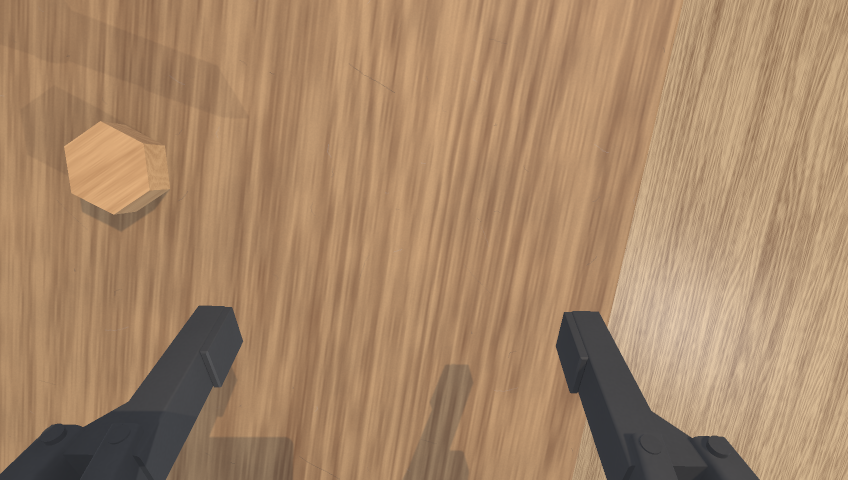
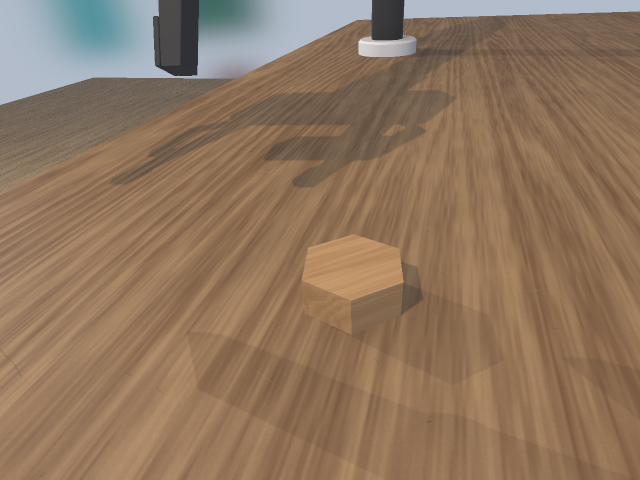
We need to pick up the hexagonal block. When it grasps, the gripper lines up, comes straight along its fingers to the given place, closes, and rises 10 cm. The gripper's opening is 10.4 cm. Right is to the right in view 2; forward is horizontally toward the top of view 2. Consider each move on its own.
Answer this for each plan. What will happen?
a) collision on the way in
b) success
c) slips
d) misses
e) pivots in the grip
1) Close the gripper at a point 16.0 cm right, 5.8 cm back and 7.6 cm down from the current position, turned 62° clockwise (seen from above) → a
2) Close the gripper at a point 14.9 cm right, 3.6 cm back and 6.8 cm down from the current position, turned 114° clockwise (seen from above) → a
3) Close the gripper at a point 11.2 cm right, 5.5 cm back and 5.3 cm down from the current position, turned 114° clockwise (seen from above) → d
